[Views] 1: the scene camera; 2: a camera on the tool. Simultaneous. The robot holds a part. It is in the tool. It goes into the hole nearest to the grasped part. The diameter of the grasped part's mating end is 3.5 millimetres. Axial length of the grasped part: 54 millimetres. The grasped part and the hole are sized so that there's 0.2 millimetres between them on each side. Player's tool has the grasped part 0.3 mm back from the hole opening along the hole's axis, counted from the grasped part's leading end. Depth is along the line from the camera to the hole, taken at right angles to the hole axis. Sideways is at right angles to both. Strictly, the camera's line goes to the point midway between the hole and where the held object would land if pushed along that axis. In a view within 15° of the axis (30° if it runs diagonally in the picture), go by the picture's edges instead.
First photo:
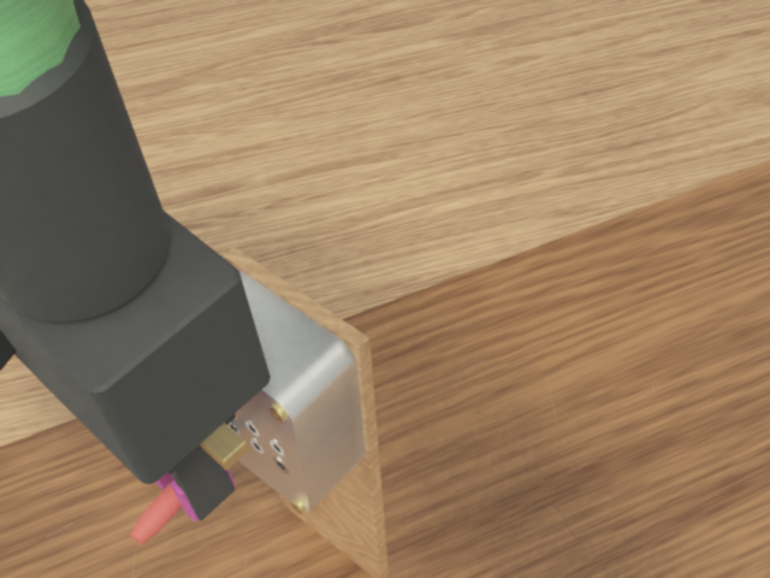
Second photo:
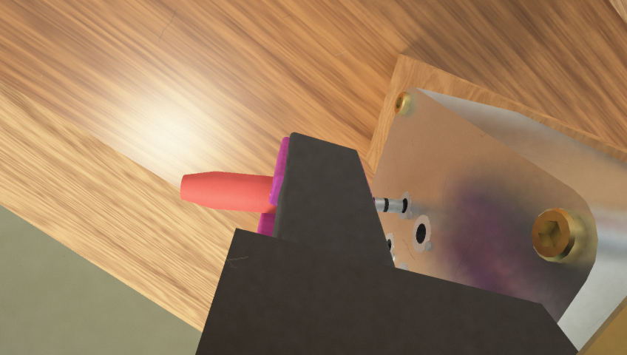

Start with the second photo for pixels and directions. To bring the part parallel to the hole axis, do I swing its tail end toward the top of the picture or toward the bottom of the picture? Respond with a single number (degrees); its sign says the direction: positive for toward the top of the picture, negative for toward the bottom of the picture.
5
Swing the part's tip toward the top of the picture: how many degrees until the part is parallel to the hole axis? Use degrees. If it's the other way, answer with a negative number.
-5
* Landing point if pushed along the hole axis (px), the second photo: [403, 206]
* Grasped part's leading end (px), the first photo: [234, 429]
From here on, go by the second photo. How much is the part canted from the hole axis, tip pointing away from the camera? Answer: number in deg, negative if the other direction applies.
-2
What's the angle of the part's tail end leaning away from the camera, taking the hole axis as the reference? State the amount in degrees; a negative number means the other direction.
2
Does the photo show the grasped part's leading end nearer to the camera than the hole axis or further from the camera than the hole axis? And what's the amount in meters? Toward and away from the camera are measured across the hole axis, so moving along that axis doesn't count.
0.0004 m further
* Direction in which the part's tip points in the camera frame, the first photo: [0.57, -0.65, 0.50]
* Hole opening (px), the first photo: [233, 428]
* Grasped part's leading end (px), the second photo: [402, 206]
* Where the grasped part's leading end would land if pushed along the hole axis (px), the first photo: [234, 429]
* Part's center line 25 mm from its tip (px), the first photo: [189, 479]
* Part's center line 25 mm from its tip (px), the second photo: [304, 197]
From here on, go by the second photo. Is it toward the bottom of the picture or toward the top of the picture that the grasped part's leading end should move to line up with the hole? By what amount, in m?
0.0003 m up
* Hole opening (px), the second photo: [404, 205]
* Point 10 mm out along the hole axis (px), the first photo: [214, 446]
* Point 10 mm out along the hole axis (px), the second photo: [366, 198]
